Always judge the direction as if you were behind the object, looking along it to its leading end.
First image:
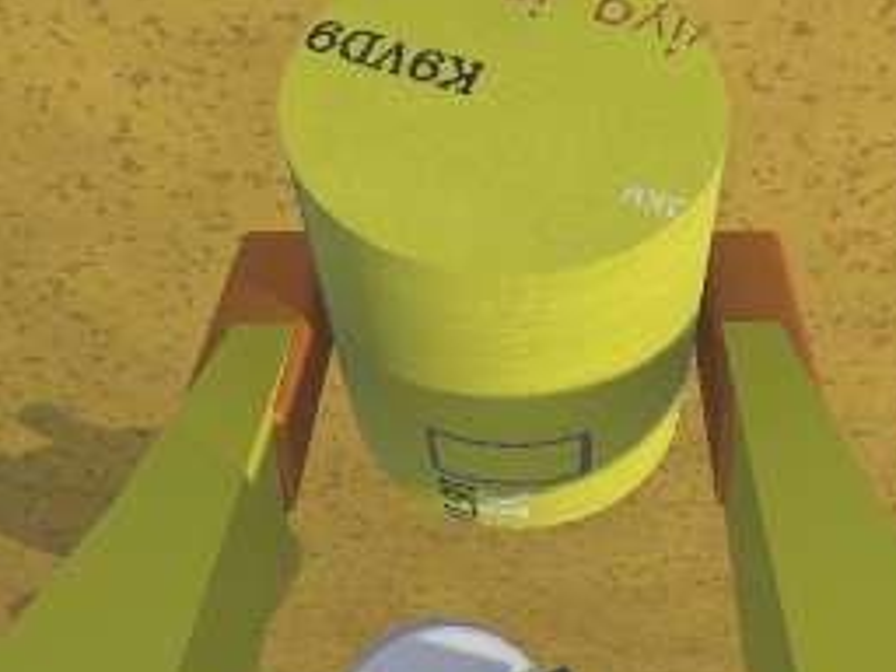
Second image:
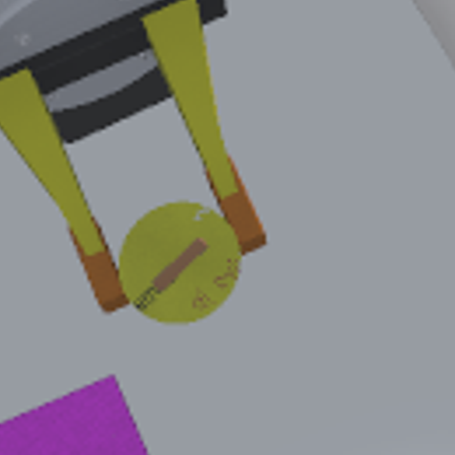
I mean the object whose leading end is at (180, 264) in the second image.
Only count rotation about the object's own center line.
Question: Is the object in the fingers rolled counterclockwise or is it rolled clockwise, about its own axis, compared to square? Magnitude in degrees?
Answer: Clockwise, 20 degrees

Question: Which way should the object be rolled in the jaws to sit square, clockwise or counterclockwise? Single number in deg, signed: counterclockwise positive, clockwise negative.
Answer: 20
